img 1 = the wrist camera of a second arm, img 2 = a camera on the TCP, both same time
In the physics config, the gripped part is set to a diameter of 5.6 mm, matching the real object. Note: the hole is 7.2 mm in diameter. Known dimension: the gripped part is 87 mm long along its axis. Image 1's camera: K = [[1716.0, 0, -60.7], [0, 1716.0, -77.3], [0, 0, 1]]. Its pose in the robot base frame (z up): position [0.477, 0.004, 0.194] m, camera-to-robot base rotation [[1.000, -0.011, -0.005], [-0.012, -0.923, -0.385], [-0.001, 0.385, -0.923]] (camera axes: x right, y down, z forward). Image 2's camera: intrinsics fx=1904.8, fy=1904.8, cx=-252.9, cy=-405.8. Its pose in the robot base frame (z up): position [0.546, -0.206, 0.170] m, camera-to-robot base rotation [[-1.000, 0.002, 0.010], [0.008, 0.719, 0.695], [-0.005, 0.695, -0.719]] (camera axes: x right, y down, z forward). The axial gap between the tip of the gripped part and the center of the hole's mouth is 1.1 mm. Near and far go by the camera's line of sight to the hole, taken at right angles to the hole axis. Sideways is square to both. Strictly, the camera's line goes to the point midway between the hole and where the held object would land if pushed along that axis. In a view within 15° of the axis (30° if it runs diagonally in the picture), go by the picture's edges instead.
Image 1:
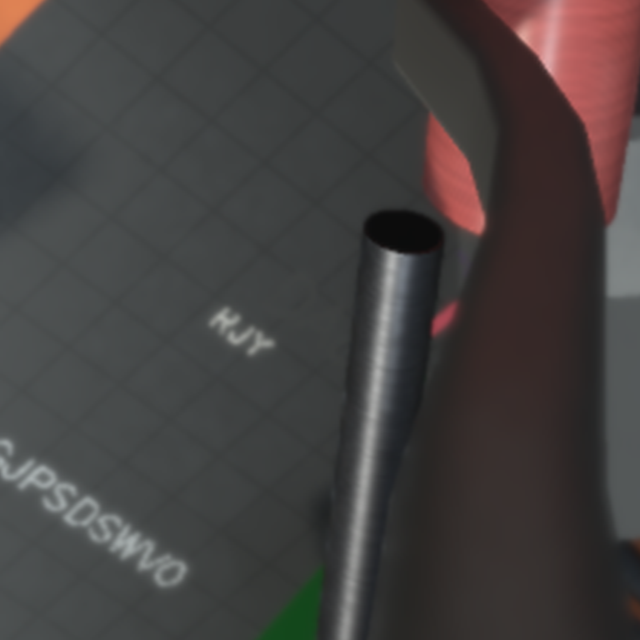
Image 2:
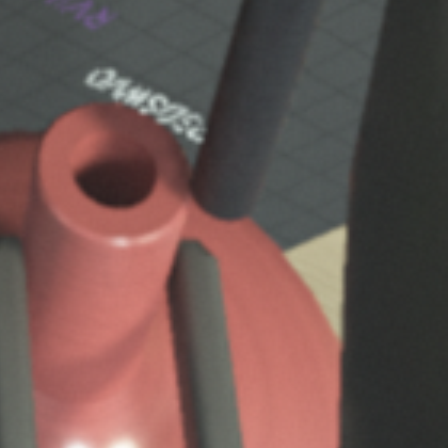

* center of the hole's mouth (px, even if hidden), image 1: [517, 197]
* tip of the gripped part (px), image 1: [404, 231]
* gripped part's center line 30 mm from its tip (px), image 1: [362, 558]
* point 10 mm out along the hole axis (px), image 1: [501, 316]
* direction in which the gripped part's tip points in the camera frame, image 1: [-0.01, -0.91, -0.41]
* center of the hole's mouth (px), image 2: [113, 169]
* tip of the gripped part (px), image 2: [223, 190]
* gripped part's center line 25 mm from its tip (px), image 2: [280, 9]
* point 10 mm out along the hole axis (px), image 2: [129, 106]
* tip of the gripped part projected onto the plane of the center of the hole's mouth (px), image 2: [221, 197]
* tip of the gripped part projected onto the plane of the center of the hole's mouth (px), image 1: [405, 217]
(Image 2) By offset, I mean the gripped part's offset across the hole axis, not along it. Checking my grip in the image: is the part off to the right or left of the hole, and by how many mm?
Right, 8.8 mm
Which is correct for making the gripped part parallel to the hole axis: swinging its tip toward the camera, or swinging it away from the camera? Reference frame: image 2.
away
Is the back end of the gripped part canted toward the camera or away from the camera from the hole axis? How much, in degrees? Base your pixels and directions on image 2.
away, 2 degrees
